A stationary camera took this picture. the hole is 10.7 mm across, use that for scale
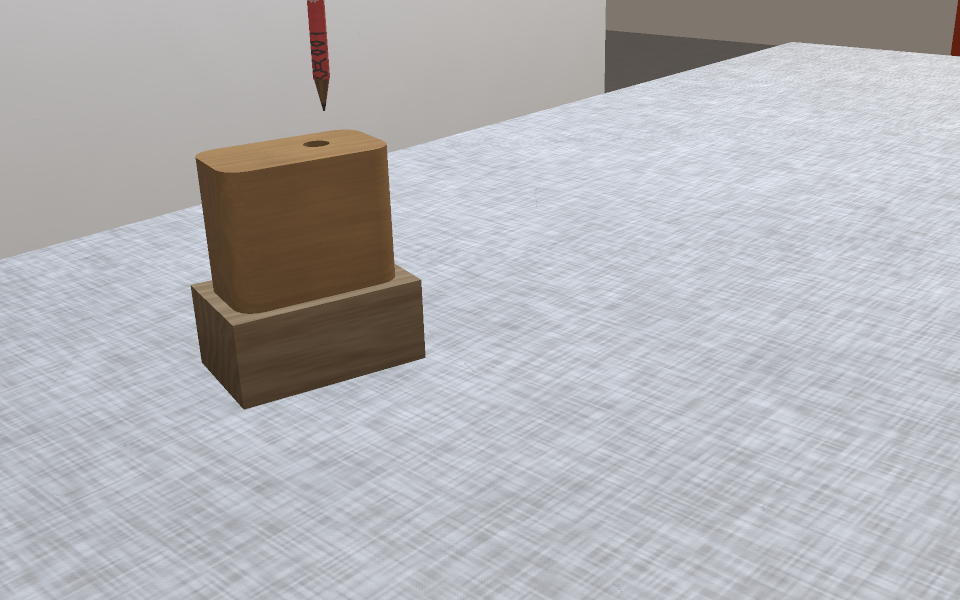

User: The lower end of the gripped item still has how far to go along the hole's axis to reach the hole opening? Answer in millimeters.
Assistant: 12 mm
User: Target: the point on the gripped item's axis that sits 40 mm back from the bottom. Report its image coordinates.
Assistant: (316, 7)
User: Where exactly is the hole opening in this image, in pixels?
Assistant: (316, 143)
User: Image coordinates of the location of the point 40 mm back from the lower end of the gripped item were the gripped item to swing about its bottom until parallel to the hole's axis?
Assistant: (315, 7)
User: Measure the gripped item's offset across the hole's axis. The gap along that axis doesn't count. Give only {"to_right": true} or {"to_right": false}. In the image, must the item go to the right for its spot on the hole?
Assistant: {"to_right": false}
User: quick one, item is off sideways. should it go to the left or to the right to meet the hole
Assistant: to the left
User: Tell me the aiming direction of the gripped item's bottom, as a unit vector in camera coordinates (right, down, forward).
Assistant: [0.02, 0.93, 0.37]
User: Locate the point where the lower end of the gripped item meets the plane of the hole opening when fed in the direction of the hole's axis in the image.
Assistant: (326, 141)
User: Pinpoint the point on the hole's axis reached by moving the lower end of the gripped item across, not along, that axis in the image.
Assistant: (313, 113)
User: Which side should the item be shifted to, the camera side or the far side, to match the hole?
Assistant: The camera side, 3 mm.
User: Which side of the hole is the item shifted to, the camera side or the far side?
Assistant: The far side, 3 mm.
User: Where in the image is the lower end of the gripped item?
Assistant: (324, 110)
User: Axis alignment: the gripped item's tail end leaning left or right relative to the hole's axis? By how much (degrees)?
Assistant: right, 1°
